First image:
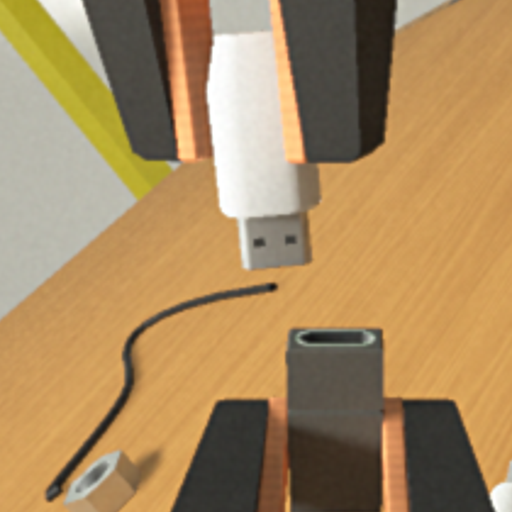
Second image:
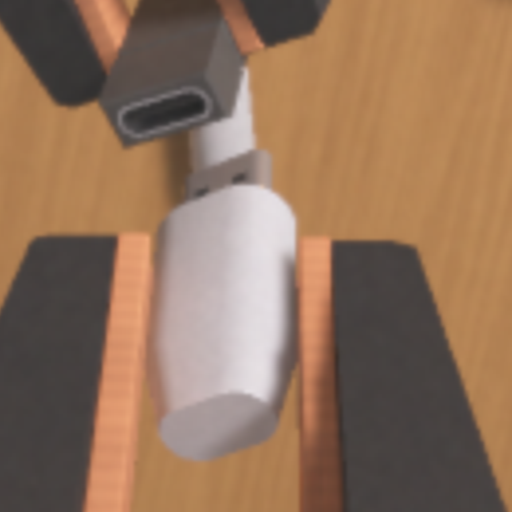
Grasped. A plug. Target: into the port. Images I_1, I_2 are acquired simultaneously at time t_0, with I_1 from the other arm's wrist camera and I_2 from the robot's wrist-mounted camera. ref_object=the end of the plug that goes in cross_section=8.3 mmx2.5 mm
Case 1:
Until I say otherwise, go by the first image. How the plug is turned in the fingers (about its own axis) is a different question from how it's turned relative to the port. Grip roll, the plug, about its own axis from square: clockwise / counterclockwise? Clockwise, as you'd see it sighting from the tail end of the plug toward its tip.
Counterclockwise

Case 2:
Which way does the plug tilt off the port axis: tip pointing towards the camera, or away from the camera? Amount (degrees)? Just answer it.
7 degrees towards

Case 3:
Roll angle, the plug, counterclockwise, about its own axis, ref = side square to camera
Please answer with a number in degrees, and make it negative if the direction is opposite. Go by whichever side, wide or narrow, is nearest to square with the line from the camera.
-3

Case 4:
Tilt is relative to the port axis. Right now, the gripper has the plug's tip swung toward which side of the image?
Right

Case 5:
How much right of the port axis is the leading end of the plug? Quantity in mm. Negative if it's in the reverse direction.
-6.6

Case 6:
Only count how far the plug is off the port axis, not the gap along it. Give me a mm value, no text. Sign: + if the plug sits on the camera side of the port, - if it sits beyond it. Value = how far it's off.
-2.9
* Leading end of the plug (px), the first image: (278, 265)
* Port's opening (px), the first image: (335, 338)
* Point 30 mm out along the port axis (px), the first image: (333, 89)
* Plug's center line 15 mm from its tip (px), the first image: (265, 140)
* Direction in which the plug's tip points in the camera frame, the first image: [0.08, 0.97, 0.23]
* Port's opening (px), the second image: (164, 112)
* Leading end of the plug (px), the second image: (228, 169)
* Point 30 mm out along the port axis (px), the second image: (89, 344)
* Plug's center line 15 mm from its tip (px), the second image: (223, 298)
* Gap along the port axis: 8.3 mm
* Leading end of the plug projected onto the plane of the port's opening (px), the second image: (241, 114)
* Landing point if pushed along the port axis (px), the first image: (279, 327)

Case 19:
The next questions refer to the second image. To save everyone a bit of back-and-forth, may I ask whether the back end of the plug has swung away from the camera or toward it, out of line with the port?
Away
